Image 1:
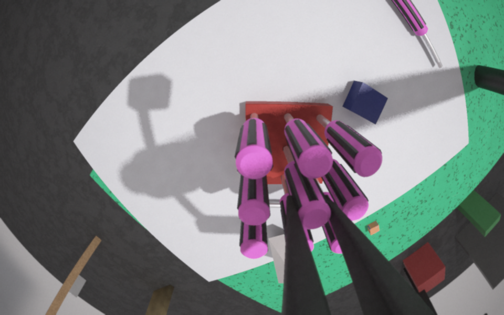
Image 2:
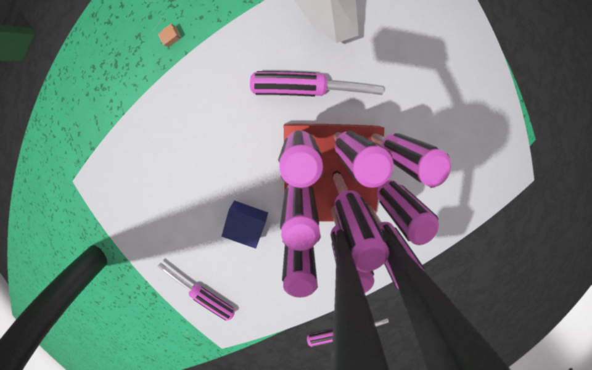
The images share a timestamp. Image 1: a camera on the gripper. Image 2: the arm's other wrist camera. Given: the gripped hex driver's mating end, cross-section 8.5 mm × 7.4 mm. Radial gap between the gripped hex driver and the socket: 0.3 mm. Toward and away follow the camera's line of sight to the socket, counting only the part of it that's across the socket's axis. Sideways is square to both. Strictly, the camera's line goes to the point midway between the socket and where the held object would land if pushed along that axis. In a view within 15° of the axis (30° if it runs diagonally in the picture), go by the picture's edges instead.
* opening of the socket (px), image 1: [286, 148]
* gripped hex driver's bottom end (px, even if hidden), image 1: [286, 148]
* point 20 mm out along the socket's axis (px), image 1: [288, 155]
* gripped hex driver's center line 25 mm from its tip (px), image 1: [289, 156]
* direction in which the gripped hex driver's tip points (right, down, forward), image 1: [0.01, -0.37, 0.93]
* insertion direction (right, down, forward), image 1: [0.01, -0.41, 0.91]
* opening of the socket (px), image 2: [336, 174]
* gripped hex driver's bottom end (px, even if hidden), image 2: [337, 176]
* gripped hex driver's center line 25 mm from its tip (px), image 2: [341, 185]
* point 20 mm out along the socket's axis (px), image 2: [339, 180]
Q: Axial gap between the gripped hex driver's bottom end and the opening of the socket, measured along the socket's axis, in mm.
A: Unclear at this size: about 0 to 9 mm. A closer look would help.
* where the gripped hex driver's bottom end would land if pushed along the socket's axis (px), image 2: [336, 175]
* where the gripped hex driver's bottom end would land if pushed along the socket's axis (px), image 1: [286, 147]
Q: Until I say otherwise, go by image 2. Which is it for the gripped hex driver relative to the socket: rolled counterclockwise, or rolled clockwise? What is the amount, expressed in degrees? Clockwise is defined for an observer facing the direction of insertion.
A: Can't tell exactly from this view: probably between 22 degrees clockwise and 8 degrees counterclockwise. I'd look again from closer, or from another side.
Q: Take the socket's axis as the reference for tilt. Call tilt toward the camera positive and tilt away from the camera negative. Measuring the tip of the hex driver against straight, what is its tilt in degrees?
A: +2°
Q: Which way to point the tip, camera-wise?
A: Away from the camera.
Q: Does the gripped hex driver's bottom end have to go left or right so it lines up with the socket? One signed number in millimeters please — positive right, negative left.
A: 0.6
